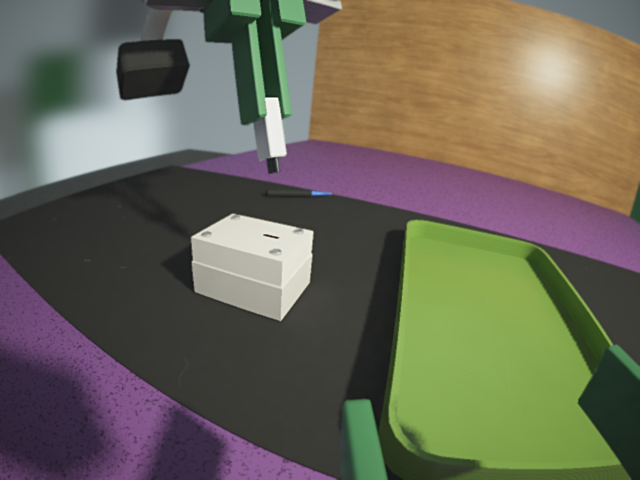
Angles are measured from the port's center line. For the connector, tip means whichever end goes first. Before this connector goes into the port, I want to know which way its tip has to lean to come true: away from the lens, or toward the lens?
Away from the lens
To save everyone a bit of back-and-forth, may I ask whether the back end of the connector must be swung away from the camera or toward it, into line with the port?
Toward
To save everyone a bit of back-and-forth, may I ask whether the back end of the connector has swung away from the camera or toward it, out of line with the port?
Away
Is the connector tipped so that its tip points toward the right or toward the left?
Its tip points toward the right.
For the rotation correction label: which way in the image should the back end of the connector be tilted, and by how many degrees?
Right, 11.6°
